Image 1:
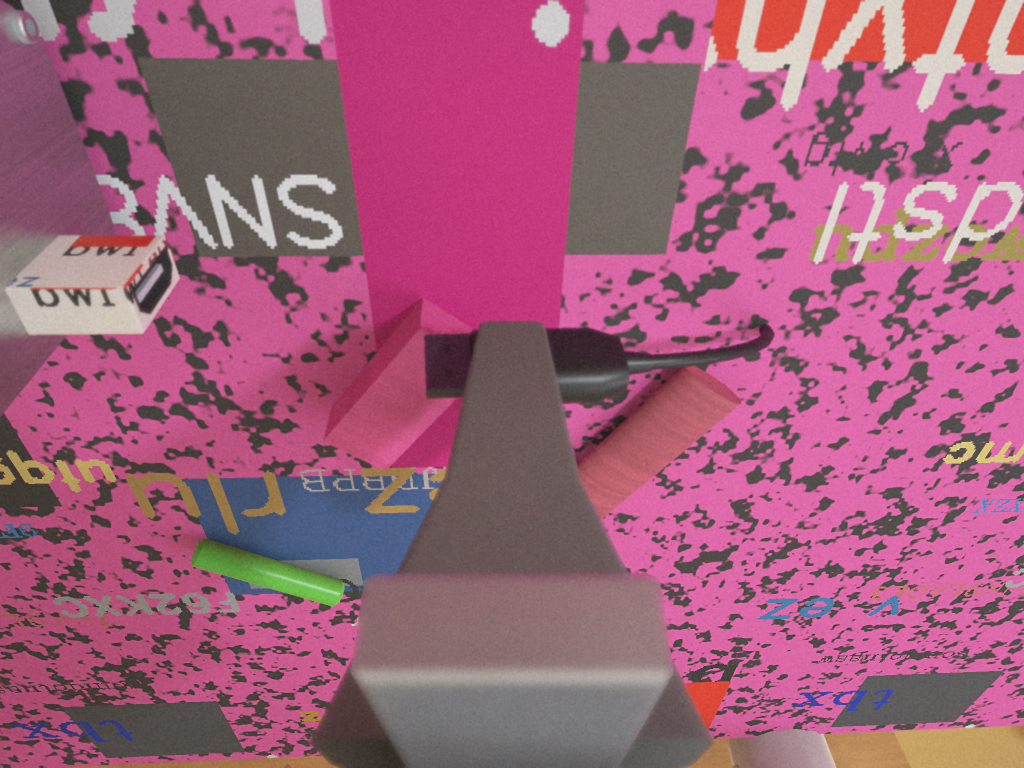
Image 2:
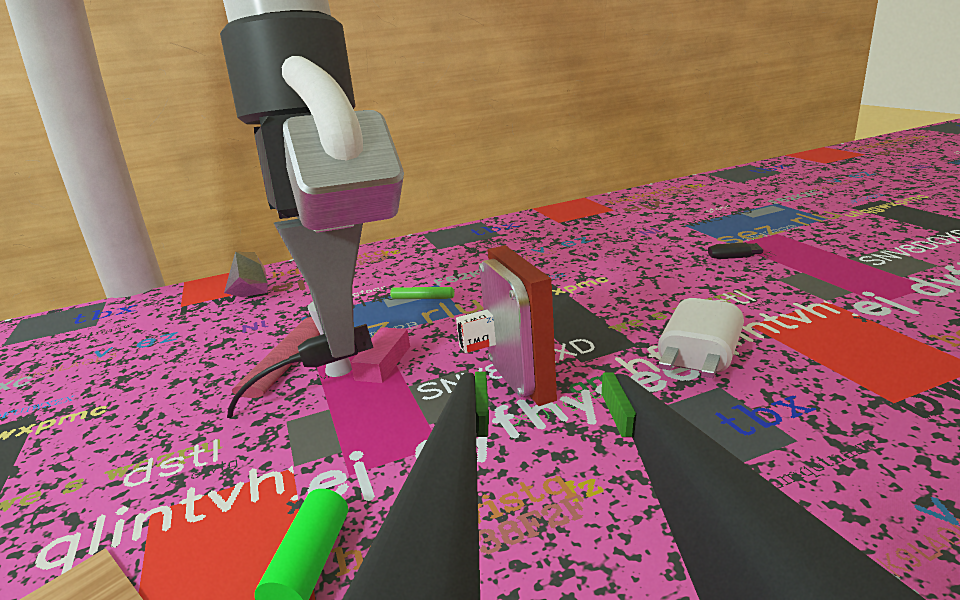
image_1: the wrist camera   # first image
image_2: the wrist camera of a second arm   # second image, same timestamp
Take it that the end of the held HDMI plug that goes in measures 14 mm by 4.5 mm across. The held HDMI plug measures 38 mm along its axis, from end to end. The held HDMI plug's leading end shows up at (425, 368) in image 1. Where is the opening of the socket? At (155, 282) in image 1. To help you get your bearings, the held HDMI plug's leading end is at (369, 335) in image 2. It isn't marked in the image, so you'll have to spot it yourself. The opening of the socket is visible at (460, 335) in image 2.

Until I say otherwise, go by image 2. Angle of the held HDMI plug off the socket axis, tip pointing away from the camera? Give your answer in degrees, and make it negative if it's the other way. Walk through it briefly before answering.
If it were straight, the held HDMI plug would be seen about 84° from end-on
It's seen about 88° from end-on
Its back end leans 88 - 84 = 4° away from the camera, so its tip points toward the camera
Final answer: -4

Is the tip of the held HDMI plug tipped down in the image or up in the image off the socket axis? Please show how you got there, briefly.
Tip at (369, 335)
30 mm back along its center line: (316, 351)
If it were straight, that would be at (315, 349)
The difference has a component of 2.7 px down in the image
At about 1.84 px/mm, that's 2.7 / 1.84 = 1.5 mm
Its back end leans asin(1.5 / 30) = 3° that way, so its tip points up in the image
Final answer: Up

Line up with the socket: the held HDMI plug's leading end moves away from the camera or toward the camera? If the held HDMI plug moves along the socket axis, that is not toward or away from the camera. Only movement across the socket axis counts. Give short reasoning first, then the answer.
Image 2: tip at (369, 335), socket at (460, 335)
Image 1: tip at (425, 368), socket at (155, 282)
Let g be the gap along the axis, d the offset away from image 2's camera, and s the offset downward in image 2
s ≈ -13.0 mm
In image 2 it looks 48.7 mm out along the axis: 0.97 g + 0.25 d = 48.7
In image 1 it looks 16.4 mm across the axis (down is positive): 0.52 d - 0.86 s = 16.4
Solving: g = 47.6 mm, d = 10.0 mm
Final answer: Toward

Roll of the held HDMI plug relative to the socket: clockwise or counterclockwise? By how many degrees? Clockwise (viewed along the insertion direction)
10° counterclockwise
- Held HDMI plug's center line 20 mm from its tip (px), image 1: (528, 366)
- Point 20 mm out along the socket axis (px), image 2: (426, 344)
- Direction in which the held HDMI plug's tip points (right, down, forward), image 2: [0.93, -0.29, 0.23]
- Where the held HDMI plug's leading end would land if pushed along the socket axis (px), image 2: (450, 314)
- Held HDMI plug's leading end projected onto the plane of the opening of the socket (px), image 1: (168, 371)

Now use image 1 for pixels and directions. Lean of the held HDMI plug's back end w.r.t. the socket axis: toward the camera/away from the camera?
Away

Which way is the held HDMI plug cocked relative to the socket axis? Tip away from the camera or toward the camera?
Toward
